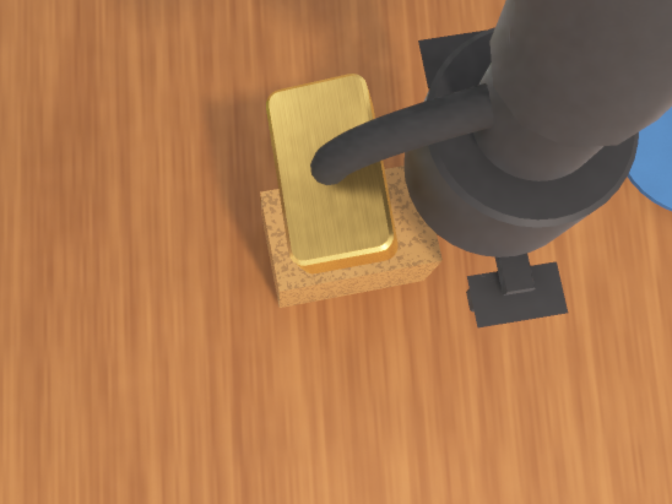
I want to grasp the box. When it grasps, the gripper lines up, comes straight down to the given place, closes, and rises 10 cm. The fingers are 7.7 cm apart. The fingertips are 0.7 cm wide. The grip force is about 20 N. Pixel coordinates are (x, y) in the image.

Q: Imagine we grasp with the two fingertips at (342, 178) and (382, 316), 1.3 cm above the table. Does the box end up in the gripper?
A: Yes.
